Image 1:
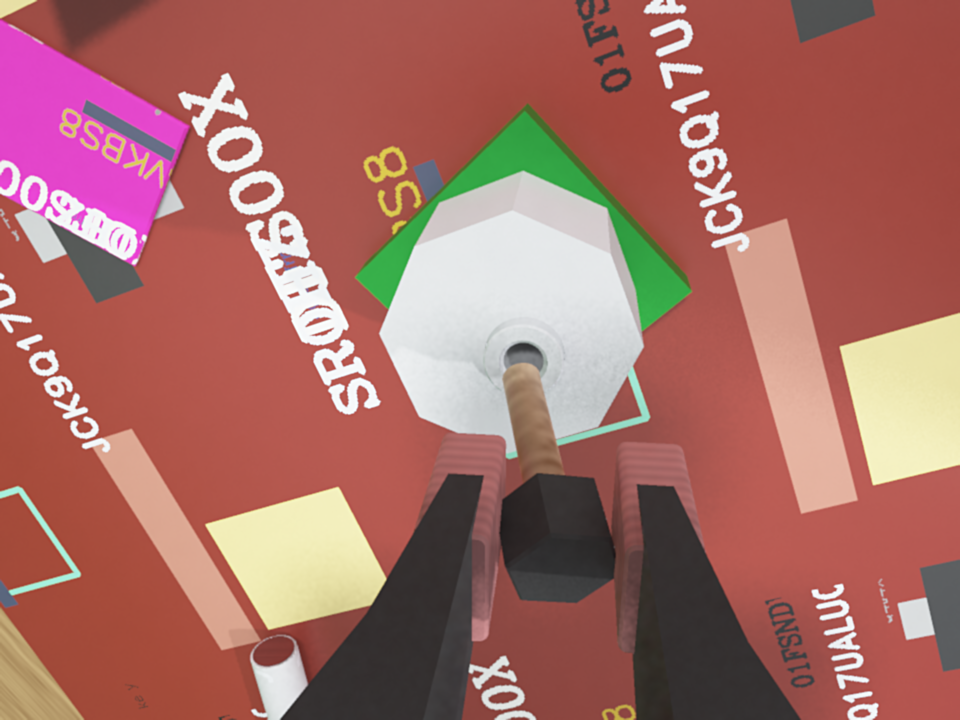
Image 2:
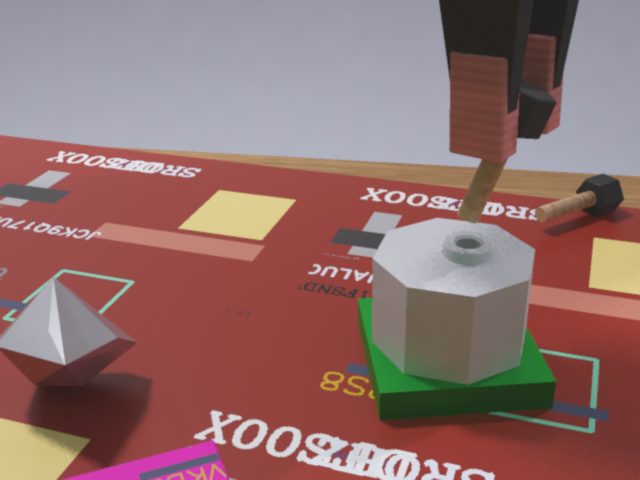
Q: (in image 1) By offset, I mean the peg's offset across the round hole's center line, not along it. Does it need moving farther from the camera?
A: Yes.
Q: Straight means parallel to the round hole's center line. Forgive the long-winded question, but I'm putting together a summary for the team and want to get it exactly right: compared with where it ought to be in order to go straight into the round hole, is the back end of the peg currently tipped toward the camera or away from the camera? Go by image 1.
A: Away
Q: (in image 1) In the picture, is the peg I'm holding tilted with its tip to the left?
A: Yes
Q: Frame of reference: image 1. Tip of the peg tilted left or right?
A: Left
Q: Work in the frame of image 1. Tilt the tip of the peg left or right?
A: Right
